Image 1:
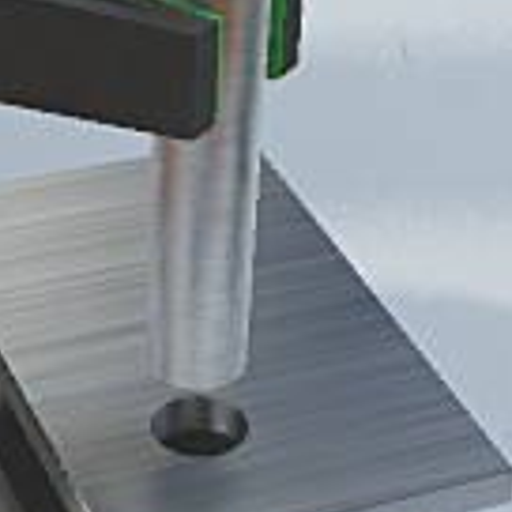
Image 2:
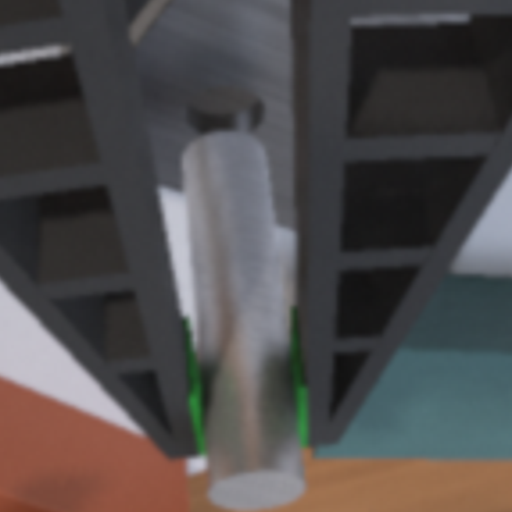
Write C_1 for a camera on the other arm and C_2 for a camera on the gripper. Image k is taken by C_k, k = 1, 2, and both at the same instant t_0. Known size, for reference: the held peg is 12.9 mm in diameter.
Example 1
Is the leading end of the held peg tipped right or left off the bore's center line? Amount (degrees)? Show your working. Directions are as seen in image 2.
Leading end at (224, 158)
50 mm back along its center line: (252, 440)
If it were straight, that would be at (237, 442)
The difference has a component of 14.8 px right
At about 7.46 px/mm, that's 14.8 / 7.46 = 2.0 mm
Its back end leans asin(2.0 / 50) = 2° that way, so its leading end points left
Final answer: 2° left
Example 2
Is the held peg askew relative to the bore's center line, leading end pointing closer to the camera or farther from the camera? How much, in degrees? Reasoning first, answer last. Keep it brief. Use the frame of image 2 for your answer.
Leading end at (224, 158)
50 mm back along its center line: (252, 440)
If it were straight, that would be at (237, 442)
The difference has a component of 1.4 px closer to the camera
At about 3.12 px/mm, that's 1.4 / 3.12 = 0.4 mm
Its back end leans asin(0.4 / 50) = 0° that way
Final answer: 0°
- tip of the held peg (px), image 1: (196, 361)
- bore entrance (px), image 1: (199, 426)
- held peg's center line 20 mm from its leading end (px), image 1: (202, 222)
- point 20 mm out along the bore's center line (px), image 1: (203, 299)
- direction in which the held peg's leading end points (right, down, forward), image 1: [-0.07, 0.70, 0.71]
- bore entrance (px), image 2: (224, 112)
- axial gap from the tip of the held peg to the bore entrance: 10.5 mm
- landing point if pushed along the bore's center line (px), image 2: (221, 110)
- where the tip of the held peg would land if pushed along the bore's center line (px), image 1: (194, 426)
